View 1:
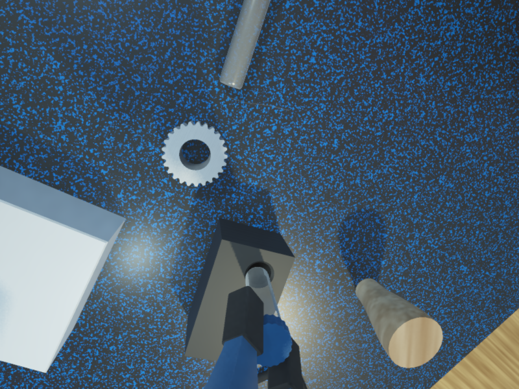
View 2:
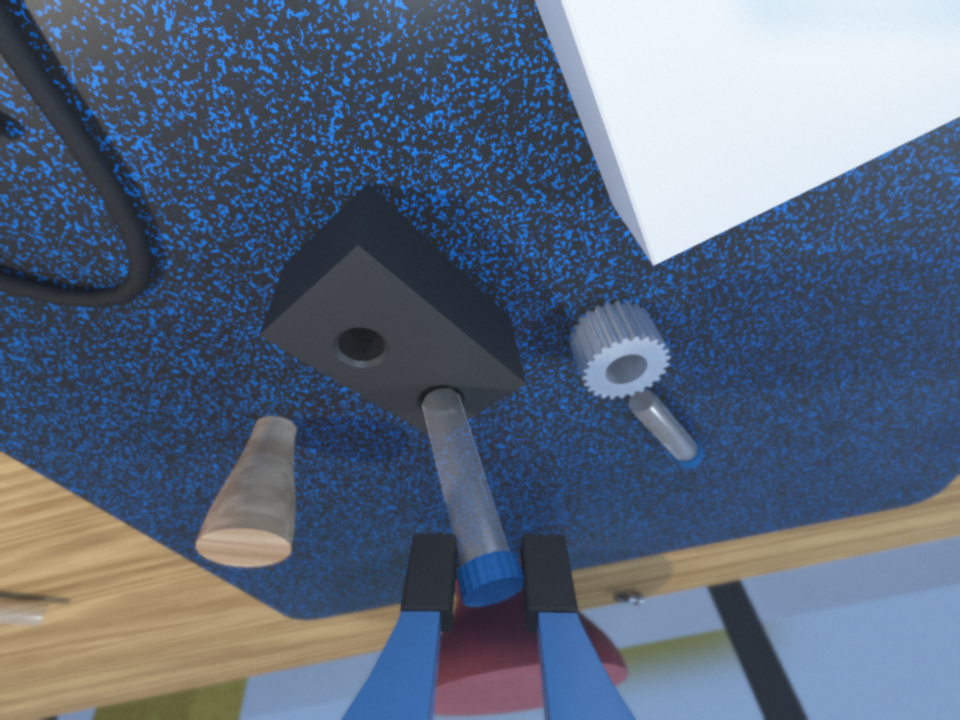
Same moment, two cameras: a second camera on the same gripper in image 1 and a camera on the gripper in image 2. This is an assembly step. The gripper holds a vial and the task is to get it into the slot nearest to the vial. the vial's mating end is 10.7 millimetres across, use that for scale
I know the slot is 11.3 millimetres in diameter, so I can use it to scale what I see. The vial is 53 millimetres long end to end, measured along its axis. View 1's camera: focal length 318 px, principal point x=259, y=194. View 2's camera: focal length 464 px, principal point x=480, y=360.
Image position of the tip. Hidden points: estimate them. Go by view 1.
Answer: x=257, y=277
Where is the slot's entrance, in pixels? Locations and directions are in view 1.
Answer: x=259, y=274
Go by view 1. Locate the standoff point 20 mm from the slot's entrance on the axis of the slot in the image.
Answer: x=267, y=299
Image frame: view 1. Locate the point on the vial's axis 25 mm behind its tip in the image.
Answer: x=261, y=302
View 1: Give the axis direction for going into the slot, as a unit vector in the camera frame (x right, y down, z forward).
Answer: [-0.16, -0.24, 0.96]
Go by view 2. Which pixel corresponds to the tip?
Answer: x=440, y=400
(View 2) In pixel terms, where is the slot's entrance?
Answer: x=441, y=401
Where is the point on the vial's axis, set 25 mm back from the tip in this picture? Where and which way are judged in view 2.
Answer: x=462, y=476
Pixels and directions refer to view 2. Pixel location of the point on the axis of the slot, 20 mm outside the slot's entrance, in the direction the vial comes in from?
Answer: x=444, y=461
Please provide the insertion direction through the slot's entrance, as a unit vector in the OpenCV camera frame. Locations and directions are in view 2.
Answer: [-0.10, -0.70, 0.71]
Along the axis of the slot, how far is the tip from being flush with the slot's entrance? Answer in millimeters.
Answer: 1 mm
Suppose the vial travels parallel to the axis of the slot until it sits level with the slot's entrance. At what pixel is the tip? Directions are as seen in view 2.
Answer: x=440, y=397
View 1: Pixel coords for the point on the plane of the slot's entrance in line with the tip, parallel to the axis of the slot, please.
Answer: x=256, y=276
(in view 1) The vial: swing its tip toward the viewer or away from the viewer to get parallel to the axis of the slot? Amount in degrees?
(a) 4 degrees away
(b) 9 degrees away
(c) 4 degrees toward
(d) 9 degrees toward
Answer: d
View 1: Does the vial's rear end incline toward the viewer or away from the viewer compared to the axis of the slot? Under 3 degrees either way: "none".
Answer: toward
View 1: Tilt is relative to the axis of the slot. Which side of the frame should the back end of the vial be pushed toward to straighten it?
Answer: Right
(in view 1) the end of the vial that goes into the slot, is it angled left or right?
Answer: right
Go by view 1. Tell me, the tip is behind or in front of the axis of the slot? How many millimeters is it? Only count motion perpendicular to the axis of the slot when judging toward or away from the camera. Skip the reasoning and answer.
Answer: 0 mm
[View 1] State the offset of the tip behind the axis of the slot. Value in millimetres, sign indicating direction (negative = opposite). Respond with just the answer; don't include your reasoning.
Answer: 0
